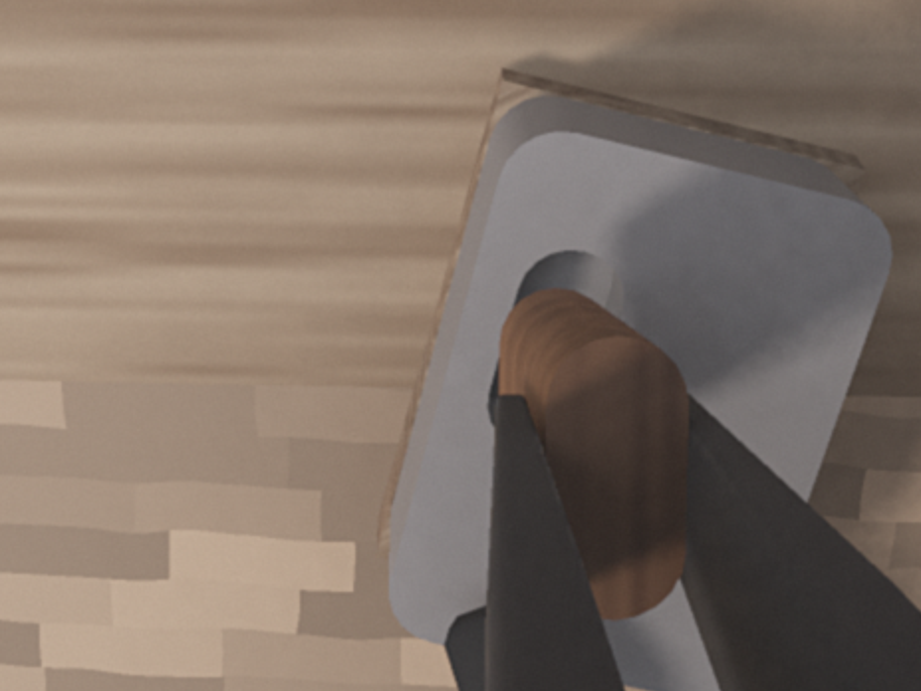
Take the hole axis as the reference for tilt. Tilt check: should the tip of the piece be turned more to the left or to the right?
right

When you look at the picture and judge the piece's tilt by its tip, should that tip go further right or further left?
The tip should go further right.

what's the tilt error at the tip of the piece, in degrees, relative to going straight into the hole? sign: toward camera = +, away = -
-9°

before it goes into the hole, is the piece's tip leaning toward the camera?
no

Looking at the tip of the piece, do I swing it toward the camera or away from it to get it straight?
Toward

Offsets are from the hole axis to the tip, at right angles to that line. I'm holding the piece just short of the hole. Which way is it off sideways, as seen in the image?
Left.

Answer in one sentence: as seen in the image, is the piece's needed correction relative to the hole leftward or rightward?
Its needed correction is rightward.

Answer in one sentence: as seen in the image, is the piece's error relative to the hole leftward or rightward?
Its error is leftward.

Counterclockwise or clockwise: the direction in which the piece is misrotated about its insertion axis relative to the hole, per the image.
counterclockwise
